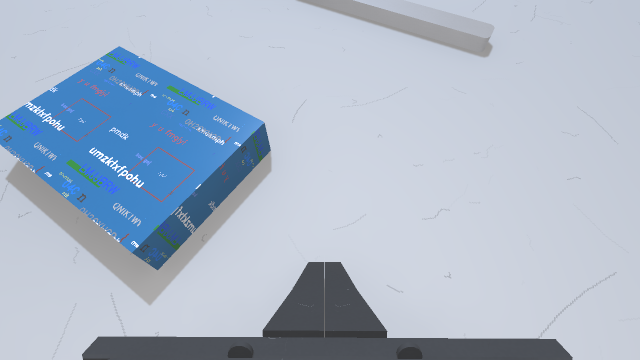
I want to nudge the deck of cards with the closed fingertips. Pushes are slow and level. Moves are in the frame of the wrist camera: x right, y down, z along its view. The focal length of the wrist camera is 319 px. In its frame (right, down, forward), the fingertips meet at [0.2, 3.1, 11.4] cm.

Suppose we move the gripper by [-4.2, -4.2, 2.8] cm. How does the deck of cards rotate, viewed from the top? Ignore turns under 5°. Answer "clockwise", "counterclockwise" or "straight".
counterclockwise

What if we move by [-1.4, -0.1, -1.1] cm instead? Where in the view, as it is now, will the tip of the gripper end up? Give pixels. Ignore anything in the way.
[281, 272]
